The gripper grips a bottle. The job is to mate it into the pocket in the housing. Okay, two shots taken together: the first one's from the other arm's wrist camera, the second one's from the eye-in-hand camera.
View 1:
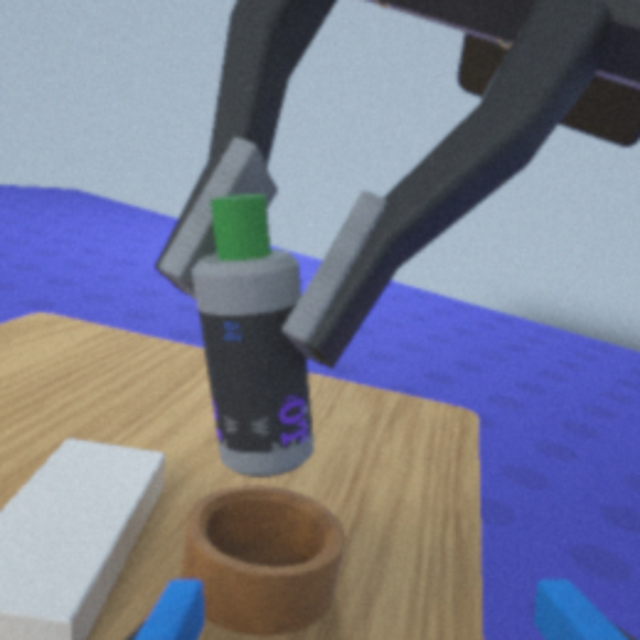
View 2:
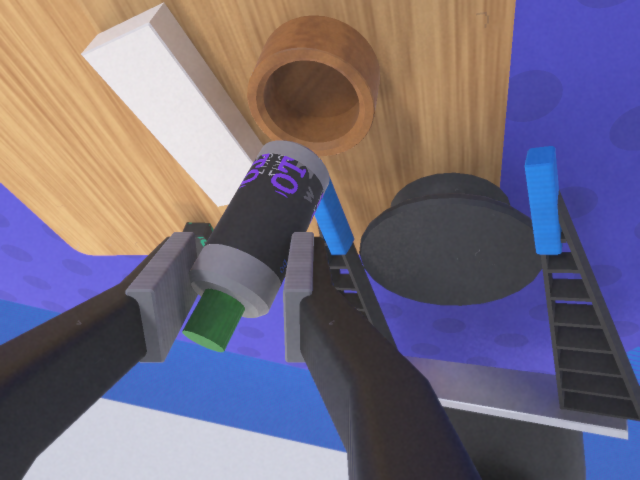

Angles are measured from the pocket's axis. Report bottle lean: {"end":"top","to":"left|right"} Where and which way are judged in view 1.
{"end":"top","to":"left"}

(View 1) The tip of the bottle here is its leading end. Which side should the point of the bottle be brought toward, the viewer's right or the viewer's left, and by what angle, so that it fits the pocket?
The viewer's left, 13°

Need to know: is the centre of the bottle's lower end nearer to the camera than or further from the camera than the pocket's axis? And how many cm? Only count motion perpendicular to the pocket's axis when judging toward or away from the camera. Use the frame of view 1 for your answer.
0.37 cm nearer

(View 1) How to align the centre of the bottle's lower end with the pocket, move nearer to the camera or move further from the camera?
Further

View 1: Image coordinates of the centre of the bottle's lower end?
(268, 458)

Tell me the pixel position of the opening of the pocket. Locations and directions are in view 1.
(267, 524)

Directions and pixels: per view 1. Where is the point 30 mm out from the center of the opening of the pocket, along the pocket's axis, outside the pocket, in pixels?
(281, 424)

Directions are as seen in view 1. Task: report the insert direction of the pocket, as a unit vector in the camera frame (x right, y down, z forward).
[-0.16, 0.89, 0.42]

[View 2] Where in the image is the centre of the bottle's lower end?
(297, 163)

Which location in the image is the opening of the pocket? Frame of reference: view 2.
(309, 108)

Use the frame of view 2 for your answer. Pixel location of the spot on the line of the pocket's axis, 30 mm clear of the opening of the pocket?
(291, 172)

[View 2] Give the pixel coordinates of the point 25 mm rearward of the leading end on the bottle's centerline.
(263, 226)

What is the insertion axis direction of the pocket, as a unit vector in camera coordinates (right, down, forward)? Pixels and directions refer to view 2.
[0.17, -0.79, 0.58]

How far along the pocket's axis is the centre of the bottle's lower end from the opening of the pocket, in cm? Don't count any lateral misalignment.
2.18 cm

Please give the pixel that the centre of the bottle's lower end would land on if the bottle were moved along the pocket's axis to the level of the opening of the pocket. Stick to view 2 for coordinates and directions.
(309, 118)

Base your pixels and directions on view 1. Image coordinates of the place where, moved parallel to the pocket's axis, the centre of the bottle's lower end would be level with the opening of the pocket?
(258, 531)

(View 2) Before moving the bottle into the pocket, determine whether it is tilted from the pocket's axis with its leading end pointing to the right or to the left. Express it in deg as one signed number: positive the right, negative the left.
10

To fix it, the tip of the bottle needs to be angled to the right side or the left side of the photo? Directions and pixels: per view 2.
It needs to be angled to the left side.
